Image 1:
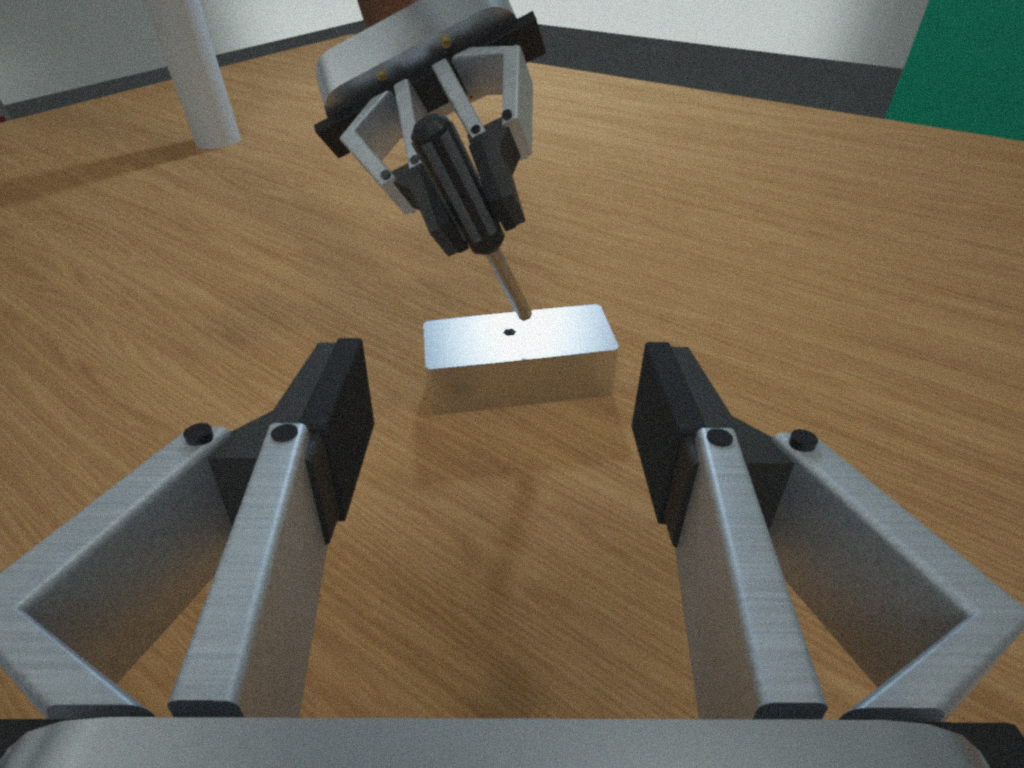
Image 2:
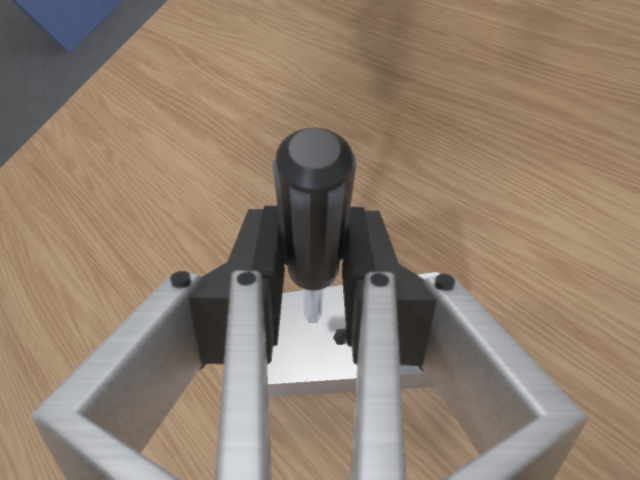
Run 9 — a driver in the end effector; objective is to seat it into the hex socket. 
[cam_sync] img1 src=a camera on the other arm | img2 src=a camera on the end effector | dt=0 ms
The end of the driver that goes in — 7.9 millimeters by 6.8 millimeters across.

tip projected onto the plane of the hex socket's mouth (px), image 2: (323, 324)
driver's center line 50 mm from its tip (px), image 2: (313, 264)
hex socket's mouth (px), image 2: (341, 336)
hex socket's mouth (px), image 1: (509, 332)

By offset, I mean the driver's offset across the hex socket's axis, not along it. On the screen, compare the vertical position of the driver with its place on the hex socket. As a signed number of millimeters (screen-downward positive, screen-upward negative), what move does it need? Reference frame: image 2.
+6.5 mm

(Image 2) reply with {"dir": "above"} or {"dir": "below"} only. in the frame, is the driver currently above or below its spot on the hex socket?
{"dir": "above"}

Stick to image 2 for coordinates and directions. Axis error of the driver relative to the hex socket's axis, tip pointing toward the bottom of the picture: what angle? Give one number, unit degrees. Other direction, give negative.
1

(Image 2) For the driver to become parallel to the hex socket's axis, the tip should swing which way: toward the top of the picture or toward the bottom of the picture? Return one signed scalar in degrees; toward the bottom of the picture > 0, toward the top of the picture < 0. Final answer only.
-1
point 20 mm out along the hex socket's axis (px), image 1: (508, 300)

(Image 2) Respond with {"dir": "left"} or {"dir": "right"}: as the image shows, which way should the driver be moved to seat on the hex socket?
{"dir": "right"}
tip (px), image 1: (526, 317)
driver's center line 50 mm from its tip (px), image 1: (486, 238)
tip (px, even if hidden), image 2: (312, 315)

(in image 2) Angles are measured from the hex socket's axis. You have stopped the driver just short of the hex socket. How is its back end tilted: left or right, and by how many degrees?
Right, 22°
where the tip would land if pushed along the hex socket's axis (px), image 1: (526, 337)
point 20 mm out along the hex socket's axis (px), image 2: (325, 324)
